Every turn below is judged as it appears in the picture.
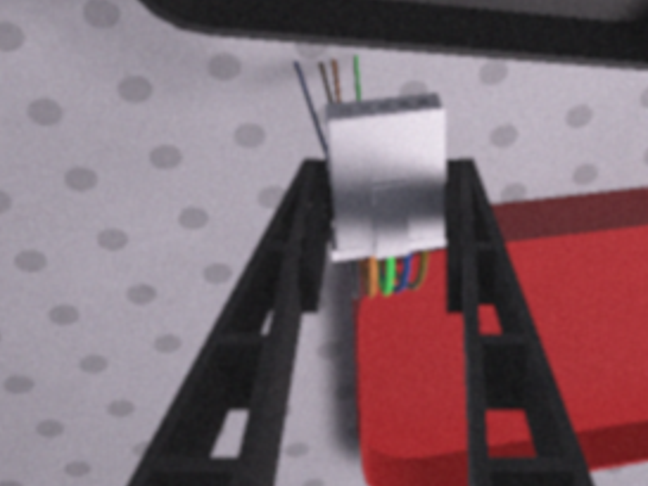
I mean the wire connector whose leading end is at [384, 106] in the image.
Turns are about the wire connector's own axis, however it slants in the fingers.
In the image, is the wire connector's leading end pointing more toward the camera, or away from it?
toward
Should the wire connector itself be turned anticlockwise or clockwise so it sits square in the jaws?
clockwise
